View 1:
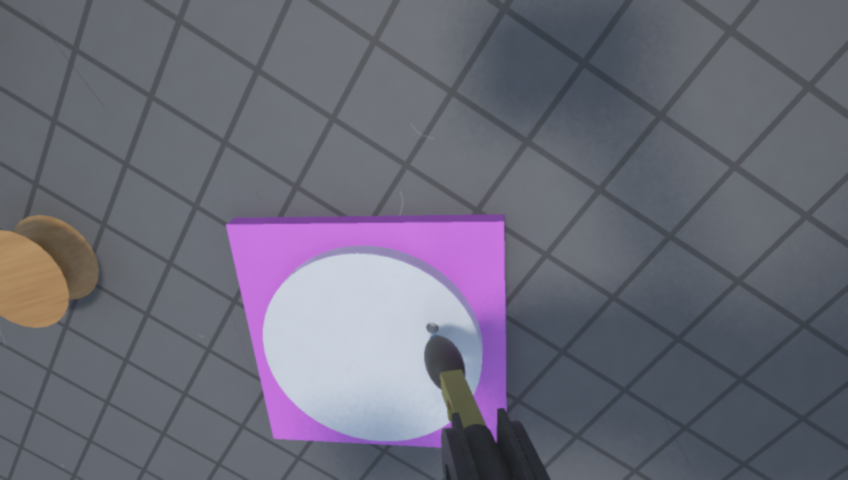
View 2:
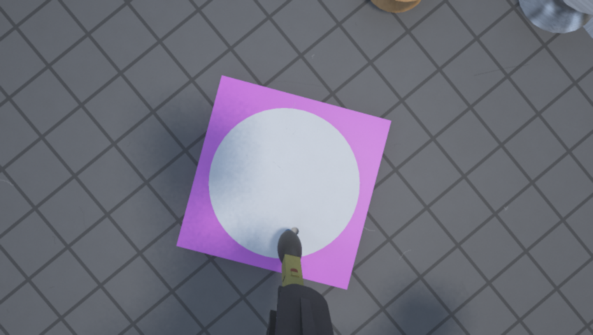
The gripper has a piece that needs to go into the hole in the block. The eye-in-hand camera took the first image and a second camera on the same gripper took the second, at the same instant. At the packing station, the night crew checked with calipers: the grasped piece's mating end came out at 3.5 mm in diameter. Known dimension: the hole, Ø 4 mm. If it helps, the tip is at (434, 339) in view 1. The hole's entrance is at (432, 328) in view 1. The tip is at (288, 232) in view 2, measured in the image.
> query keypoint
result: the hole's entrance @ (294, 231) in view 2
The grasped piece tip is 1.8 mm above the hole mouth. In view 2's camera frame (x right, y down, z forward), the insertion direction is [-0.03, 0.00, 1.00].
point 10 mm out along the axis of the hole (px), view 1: (428, 346)
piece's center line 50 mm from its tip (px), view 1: (473, 437)
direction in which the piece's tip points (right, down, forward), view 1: [-0.16, -0.27, 0.95]
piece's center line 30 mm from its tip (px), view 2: (291, 267)
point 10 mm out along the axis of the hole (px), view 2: (295, 235)
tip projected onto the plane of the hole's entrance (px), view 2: (288, 231)
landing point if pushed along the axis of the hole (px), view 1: (435, 336)

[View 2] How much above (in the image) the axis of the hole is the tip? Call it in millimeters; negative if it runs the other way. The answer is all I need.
0.0

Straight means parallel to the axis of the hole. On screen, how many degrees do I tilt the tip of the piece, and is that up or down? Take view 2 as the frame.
18.8°, down

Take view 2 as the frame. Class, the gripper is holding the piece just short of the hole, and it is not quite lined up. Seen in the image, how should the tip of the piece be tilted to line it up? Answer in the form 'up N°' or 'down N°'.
down 18.8°

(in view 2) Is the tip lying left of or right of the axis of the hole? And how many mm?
left, 3.0 mm

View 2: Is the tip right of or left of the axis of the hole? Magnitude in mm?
left, 3.0 mm

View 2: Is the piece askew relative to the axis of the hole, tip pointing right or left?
left
